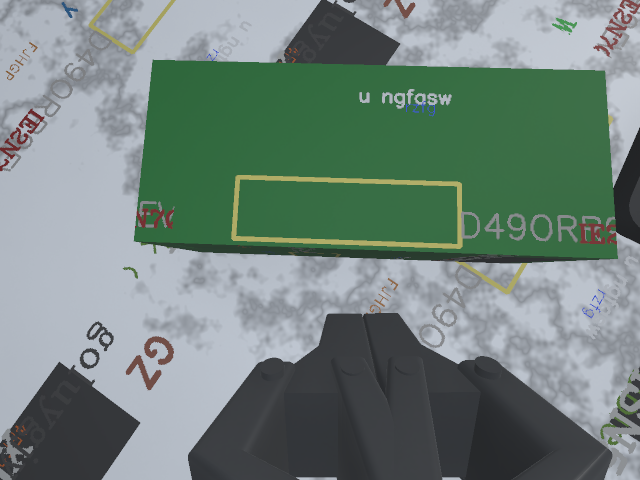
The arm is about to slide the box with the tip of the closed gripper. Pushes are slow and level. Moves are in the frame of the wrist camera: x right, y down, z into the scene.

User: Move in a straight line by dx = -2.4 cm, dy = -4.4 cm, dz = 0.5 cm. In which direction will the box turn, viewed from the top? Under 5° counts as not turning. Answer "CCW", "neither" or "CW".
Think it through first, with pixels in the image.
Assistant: The push goes from (361, 347) to (278, 192).
In the image, it goes mostly up.
The center of mass is at (363, 179). Projected to the push's height, it's at (370, 163).
The push's line passes left of the center of mass.
Pushing up, left of the center of mass, turns it clockwise.
Answer: CW
